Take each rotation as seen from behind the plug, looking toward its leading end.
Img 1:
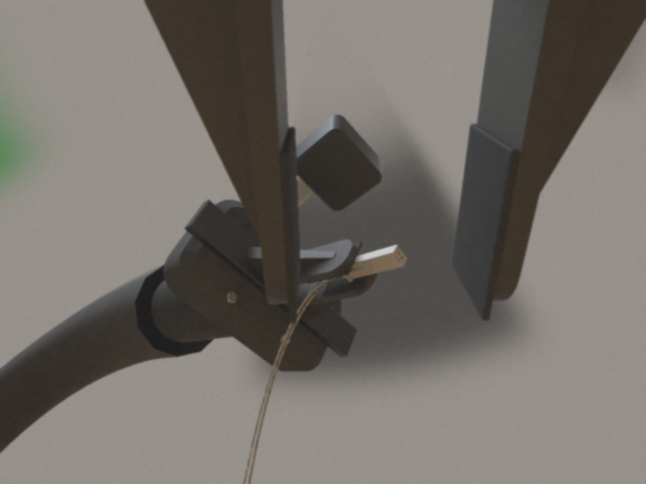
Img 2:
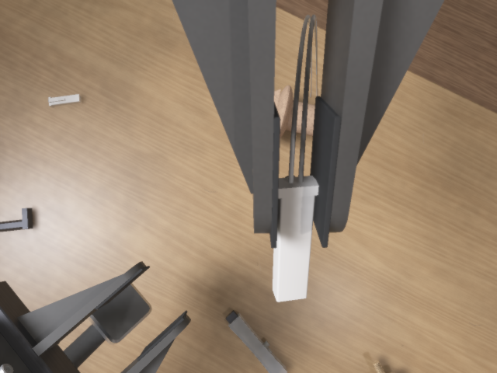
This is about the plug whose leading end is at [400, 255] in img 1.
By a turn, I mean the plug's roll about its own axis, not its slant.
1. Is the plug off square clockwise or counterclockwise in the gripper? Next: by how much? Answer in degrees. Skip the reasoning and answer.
Counterclockwise, 10°
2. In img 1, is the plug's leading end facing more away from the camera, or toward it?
Toward
